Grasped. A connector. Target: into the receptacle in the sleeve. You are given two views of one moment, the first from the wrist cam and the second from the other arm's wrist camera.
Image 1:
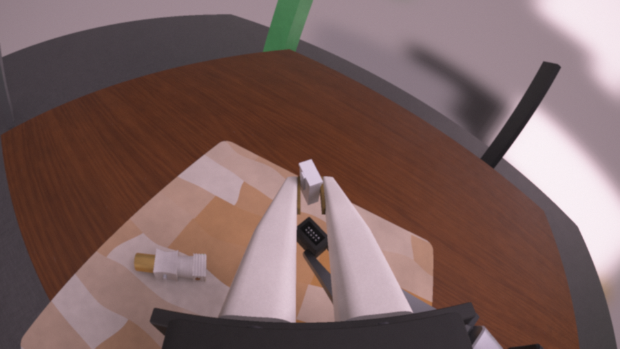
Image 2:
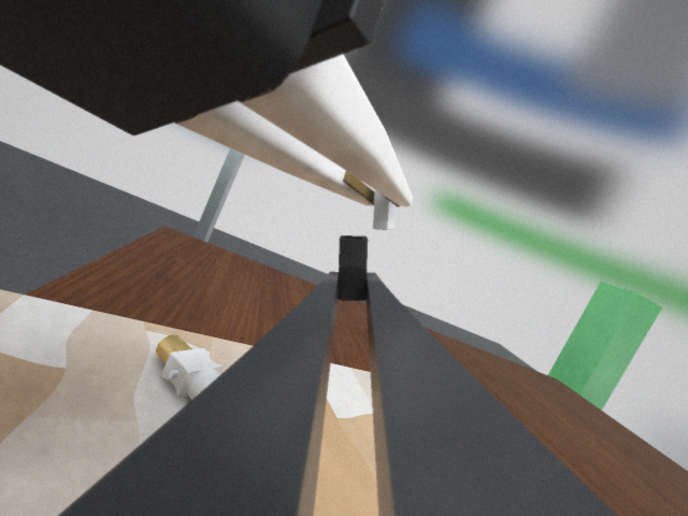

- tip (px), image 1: (308, 194)
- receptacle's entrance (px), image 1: (312, 233)
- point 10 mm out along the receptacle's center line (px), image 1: (313, 226)
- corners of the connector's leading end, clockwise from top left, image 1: (299, 187), (309, 183), (318, 201), (307, 205)
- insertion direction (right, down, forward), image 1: [-0.03, 0.53, 0.85]
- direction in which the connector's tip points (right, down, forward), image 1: [-0.05, 0.54, 0.84]
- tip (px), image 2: (383, 229)
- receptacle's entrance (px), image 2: (353, 237)
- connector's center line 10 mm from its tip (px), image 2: (385, 206)
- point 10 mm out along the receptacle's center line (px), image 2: (354, 212)
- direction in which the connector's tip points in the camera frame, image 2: [-0.05, 0.99, 0.14]
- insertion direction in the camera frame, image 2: [-0.03, 0.99, 0.14]
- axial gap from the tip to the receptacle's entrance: 2.7 mm
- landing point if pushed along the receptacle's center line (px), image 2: (383, 234)
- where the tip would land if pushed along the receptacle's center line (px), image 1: (308, 196)
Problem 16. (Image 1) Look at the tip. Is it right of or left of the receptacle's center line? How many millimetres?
left, 3.9 mm
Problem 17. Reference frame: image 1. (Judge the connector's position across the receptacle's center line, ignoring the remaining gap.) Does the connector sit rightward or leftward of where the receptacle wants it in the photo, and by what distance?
Leftward, 3.9 mm
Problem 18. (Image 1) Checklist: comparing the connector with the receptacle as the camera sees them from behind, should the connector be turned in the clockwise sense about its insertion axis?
No
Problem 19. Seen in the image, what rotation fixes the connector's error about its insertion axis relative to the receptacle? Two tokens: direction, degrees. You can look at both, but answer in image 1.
anticlockwise 19
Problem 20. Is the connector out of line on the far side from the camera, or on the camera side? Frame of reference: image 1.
On the far side from the camera, 22.3 mm.
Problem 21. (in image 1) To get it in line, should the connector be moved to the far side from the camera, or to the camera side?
To the camera side, 22.3 mm.
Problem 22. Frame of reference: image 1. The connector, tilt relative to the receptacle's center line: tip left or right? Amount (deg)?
left, 1°
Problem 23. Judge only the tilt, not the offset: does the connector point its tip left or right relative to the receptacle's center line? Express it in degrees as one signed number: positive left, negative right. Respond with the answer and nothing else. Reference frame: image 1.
+1
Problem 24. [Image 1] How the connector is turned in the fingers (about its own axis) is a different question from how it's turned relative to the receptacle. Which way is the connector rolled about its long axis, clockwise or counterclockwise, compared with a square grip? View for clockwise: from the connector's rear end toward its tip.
counterclockwise
